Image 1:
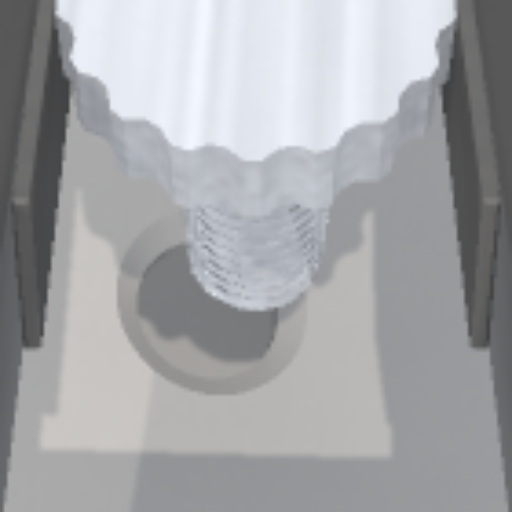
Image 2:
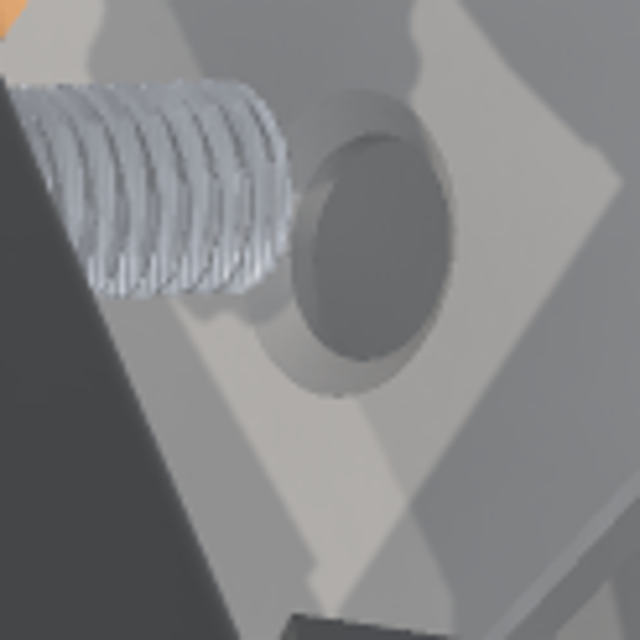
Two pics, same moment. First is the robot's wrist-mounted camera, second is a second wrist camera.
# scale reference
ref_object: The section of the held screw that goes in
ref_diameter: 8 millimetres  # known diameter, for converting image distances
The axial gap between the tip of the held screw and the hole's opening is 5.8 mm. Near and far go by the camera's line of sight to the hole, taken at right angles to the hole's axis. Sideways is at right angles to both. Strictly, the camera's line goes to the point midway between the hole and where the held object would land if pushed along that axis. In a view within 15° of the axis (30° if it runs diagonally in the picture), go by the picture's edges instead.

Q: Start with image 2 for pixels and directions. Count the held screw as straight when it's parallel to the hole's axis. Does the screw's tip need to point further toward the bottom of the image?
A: Yes
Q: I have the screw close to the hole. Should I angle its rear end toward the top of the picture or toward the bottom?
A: Top
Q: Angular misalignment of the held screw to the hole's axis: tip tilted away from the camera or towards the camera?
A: towards
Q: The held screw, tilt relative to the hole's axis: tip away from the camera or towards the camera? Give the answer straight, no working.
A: towards
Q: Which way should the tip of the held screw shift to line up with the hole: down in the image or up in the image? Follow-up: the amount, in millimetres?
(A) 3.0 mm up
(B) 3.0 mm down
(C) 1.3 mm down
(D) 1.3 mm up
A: C
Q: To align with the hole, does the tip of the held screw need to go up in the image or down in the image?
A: down
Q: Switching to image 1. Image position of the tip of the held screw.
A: (256, 249)
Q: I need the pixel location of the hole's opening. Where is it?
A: (212, 299)
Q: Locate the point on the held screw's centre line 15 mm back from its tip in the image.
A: (256, 115)
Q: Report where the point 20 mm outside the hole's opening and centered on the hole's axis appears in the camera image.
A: (302, 133)
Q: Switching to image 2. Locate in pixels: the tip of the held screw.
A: (239, 185)
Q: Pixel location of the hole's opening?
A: (343, 241)
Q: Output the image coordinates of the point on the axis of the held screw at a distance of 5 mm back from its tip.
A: (121, 190)
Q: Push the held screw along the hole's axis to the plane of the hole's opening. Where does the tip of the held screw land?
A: (353, 209)
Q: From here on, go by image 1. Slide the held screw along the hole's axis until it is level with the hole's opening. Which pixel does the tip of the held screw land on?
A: (231, 293)
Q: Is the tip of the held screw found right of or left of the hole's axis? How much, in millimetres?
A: 0.8 mm right
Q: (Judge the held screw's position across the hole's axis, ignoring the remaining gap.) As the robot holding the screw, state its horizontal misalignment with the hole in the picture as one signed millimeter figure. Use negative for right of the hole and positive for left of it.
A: -0.8 mm
